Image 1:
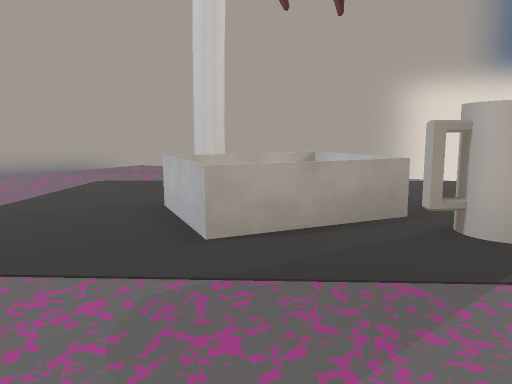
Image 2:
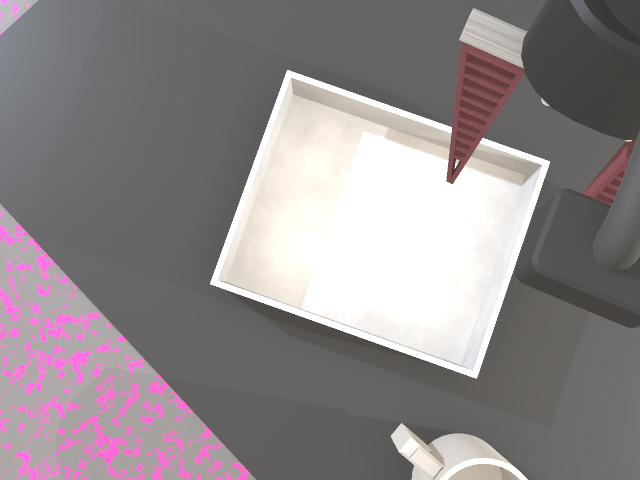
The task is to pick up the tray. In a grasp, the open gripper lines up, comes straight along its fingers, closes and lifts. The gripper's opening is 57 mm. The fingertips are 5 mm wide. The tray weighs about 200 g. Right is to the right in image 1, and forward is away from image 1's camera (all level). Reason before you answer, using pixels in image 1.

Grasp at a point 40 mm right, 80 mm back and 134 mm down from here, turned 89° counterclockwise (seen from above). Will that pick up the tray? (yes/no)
Open fingertips: (354, 146) and (394, 148)
Their height above the table: 63 mm
Way in: clear.
Between the pads: nothing. They close 10 mm short of it.
Answer: no
